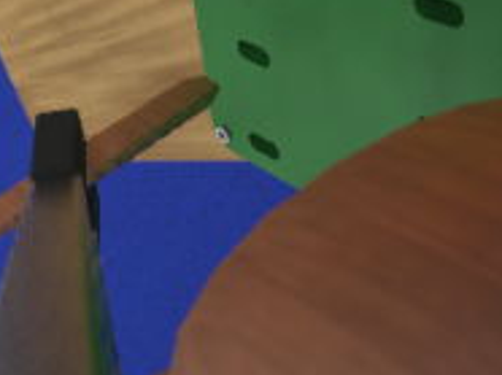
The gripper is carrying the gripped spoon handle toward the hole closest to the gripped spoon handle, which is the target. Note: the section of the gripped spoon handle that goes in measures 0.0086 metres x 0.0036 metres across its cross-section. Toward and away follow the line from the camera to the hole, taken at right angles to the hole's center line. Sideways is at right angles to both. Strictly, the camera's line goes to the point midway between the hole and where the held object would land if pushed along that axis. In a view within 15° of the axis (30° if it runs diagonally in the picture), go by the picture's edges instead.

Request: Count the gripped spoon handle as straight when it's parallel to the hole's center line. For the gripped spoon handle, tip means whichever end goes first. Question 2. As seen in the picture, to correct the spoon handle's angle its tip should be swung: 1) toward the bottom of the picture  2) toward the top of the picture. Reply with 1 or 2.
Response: 1
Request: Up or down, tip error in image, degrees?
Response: Up 3°
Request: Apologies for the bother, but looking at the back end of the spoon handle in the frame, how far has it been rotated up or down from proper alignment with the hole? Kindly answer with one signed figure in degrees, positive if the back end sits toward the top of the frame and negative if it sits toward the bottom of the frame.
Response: -3°
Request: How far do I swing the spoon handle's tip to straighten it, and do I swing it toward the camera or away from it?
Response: 4°, toward the camera
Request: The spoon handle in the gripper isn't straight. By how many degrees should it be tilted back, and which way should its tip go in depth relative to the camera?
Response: 4°, tip toward the camera
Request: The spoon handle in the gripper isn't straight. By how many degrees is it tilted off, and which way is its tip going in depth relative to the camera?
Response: 4°, tip away from the camera
